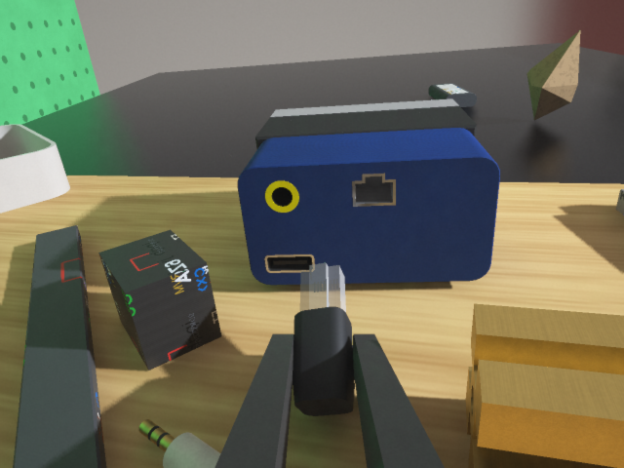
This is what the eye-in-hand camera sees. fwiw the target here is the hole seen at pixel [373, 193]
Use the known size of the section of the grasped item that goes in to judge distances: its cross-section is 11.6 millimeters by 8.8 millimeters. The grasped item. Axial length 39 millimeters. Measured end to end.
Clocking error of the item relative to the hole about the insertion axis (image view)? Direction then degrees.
CCW 11 deg

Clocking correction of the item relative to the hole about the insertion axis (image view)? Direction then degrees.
CW 11 deg

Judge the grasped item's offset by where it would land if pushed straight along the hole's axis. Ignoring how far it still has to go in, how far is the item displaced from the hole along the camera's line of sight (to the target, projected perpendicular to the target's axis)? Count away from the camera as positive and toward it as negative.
+16.3 mm

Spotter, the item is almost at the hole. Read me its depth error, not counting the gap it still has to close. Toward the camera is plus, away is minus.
-16.3 mm

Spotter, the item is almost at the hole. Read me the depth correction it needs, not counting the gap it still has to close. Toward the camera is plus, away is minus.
+16.3 mm

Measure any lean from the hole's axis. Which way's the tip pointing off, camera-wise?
Toward the camera.

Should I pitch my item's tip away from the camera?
Yes.

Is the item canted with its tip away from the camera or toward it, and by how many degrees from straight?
Tip toward the camera, 26°

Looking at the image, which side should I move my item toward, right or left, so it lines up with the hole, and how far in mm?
Right, 14.8 mm

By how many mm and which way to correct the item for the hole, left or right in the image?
14.8 mm right

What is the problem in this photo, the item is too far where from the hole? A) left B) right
A

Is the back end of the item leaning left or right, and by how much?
Right, 4°

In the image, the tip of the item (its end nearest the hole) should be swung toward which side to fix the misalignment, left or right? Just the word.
right
